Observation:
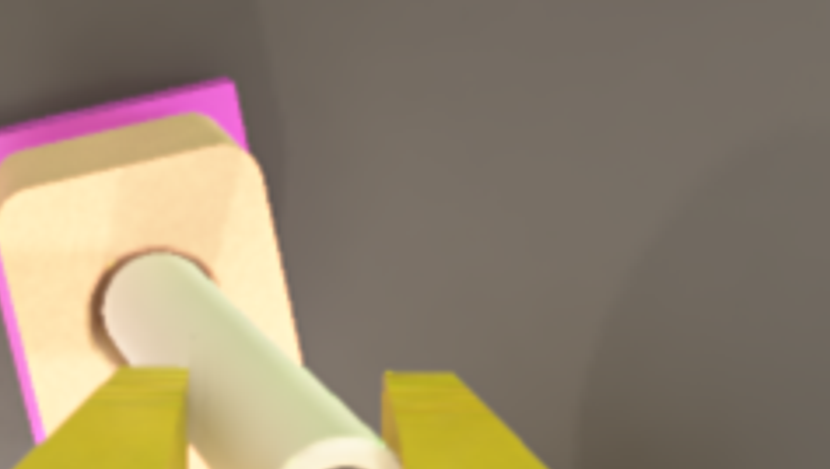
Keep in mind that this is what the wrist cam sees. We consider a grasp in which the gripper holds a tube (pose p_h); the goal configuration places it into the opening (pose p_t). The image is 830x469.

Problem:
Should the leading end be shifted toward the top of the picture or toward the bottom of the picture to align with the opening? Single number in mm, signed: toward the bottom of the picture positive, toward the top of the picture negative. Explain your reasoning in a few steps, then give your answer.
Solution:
Leading end at (159, 308), opening at (155, 315)
Gap along the axis ≈ 3.7 mm
Pushed straight in, it lands at (155, 300)
Its miss has a component of 15.0 px toward the top of the picture
Scale that way ≈ 9.87 px/mm
Offset = 15.0 / 9.87 = 1.5 mm
Final answer: 1.5
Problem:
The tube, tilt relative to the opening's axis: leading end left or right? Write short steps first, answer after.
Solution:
Leading end at (159, 308)
50 mm back along its center line: (290, 456)
If it were straight, that would be at (223, 453)
The difference has a component of 67.9 px right
At about 13.57 px/mm, that's 67.9 / 13.57 = 5.0 mm
Its rear end leans asin(5.0 / 50) = 6° that way, so its leading end points left
Final answer: Left
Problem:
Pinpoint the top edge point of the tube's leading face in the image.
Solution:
(158, 253)
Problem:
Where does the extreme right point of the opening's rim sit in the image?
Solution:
(222, 313)
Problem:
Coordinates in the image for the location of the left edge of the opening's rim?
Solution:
(88, 317)
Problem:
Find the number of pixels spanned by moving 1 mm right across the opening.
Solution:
10.1
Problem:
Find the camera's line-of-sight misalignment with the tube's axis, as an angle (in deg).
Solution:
17
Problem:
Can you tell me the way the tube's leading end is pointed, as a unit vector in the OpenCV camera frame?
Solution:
[-0.25, -0.25, 0.94]
